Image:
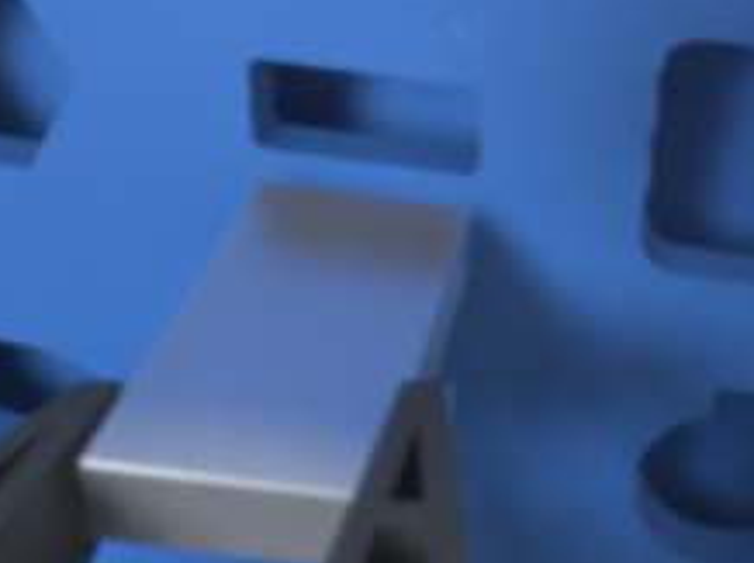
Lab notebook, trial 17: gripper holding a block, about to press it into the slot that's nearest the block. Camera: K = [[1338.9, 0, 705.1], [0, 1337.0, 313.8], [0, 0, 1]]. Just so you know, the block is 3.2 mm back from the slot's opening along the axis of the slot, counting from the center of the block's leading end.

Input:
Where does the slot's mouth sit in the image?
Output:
[365, 118]

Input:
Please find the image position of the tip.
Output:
[364, 226]

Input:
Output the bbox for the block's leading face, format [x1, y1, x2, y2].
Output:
[258, 178, 472, 272]

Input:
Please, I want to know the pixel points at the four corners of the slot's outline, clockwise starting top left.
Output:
[246, 56], [482, 88], [479, 178], [251, 147]

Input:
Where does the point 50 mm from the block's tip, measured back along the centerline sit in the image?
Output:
[235, 510]

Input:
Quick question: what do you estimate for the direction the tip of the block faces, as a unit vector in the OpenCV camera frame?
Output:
[0.00, -0.53, 0.85]

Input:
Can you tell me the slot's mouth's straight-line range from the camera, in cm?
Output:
15.7 cm

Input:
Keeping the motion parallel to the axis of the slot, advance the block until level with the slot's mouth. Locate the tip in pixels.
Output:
[372, 214]

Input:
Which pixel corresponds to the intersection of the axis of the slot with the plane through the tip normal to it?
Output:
[356, 128]

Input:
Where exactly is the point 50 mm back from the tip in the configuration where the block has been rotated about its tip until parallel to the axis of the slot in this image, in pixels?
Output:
[191, 481]

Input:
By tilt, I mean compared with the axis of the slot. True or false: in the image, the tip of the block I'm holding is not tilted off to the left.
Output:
False

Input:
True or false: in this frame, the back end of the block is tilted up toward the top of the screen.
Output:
False

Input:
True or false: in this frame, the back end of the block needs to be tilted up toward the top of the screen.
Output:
True

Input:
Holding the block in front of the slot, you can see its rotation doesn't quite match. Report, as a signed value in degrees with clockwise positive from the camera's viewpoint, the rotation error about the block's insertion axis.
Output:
+2 degrees

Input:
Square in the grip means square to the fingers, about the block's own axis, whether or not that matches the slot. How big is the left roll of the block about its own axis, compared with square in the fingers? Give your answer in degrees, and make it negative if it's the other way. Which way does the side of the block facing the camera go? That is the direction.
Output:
-9

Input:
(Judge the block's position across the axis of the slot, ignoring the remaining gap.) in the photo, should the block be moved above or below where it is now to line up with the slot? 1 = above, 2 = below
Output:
1

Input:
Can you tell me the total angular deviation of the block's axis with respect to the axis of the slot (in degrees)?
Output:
5 deg
